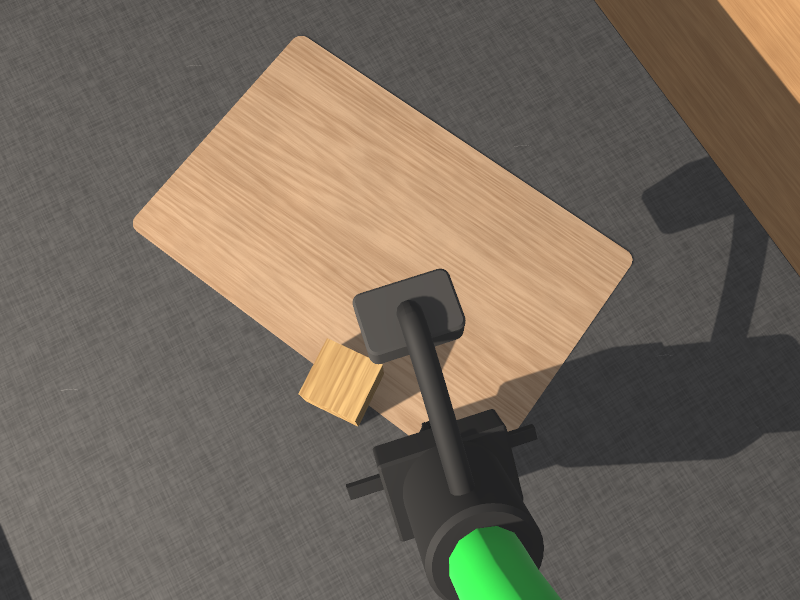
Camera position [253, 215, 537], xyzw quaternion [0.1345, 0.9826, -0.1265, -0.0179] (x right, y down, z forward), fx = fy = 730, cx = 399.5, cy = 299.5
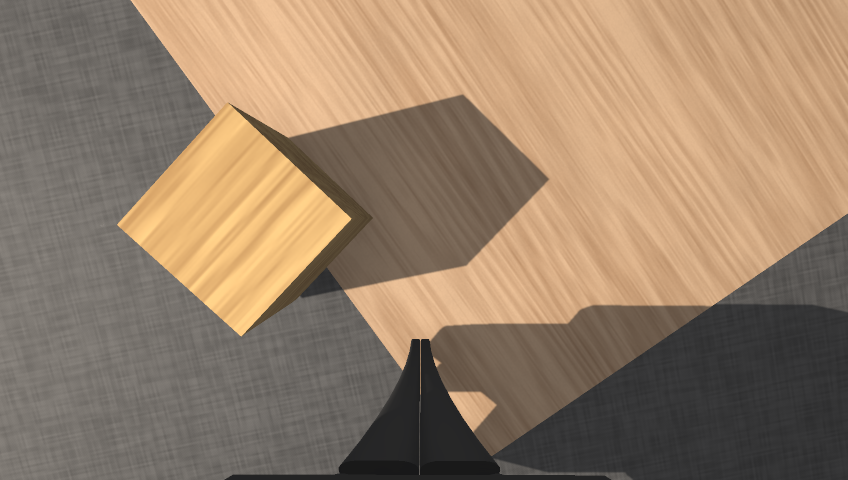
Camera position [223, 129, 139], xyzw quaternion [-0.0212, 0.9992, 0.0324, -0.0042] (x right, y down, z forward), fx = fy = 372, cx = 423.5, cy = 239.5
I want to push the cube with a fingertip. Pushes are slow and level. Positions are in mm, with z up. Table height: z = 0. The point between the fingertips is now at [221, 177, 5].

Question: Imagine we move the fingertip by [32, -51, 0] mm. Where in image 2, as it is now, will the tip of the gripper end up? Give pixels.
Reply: [337, 203]

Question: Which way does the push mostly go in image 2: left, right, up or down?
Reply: up

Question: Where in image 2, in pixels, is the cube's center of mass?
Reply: [268, 220]

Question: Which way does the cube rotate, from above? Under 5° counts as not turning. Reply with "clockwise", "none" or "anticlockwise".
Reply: anticlockwise
